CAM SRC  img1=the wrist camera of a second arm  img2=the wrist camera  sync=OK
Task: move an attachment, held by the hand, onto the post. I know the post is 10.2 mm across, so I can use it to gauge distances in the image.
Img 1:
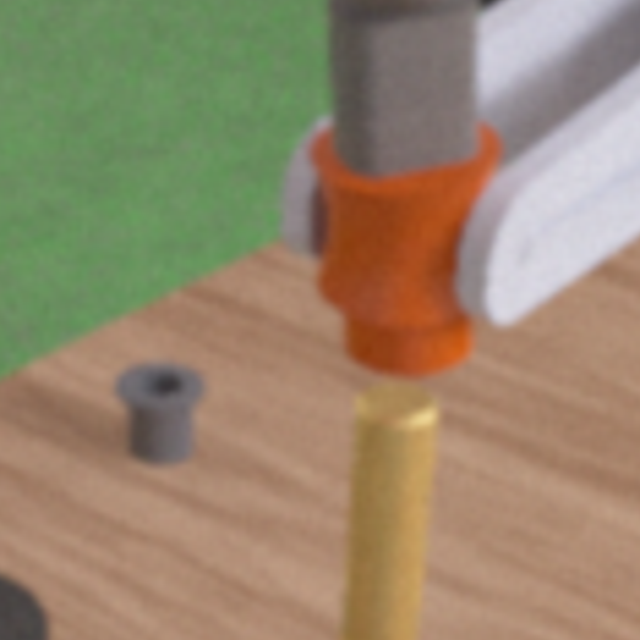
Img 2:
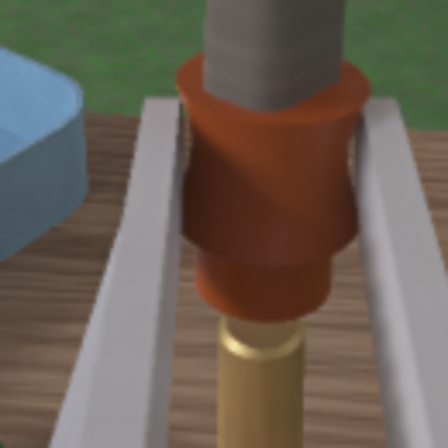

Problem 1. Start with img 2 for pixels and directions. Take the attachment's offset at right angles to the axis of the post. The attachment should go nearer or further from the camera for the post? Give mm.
Further, 1.6 mm.
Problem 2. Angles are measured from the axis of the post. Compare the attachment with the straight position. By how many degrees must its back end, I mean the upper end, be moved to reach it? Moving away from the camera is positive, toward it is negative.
-6°
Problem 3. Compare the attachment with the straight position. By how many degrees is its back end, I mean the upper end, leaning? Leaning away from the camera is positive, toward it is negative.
+6°
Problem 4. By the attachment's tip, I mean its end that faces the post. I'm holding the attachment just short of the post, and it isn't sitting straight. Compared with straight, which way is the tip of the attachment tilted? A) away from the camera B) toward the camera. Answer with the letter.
B
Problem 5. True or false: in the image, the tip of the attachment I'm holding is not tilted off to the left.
False
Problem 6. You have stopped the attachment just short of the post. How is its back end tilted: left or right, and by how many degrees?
Right, 2°
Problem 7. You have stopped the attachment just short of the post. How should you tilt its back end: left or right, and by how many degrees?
Left, 2°
